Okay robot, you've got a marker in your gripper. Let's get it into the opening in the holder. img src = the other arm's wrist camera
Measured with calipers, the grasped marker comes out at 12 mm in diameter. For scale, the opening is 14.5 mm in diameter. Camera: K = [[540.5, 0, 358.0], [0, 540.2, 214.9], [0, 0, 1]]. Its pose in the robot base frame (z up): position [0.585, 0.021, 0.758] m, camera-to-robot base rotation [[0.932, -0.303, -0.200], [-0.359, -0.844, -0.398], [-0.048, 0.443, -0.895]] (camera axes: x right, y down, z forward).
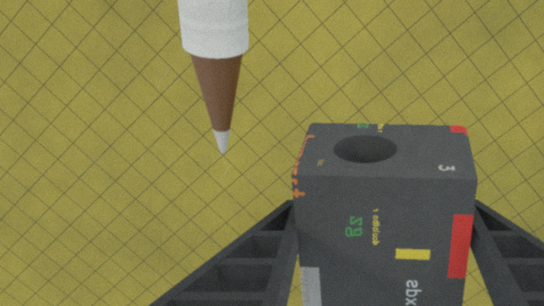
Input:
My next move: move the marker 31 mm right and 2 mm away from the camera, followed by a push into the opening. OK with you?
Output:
No. Swing the marker's rear end 5.6° left and 6.8° away from the camera, pivoting on its leading end. Then make that move, and slide it straight in.

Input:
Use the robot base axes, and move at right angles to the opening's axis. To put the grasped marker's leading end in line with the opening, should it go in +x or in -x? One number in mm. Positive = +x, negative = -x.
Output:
29

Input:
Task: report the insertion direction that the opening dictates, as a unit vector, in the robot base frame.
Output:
[-0.35, -0.93, -0.12]

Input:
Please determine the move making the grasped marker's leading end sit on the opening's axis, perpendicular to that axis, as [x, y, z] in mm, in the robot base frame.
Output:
[28.8, -10.0, -7.2]

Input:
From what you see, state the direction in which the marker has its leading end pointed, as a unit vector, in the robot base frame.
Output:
[-0.45, -0.87, -0.21]
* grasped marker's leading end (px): (223, 151)
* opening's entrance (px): (365, 148)
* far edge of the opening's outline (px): (360, 135)
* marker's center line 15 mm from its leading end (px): (218, 87)
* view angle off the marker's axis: 57.3°
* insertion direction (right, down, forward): [0.01, 0.84, 0.55]
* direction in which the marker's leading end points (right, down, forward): [-0.10, 0.77, 0.63]
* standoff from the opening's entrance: 2 mm
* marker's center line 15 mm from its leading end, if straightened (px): (211, 84)
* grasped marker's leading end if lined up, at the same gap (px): (365, 138)
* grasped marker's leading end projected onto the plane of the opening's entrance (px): (224, 161)
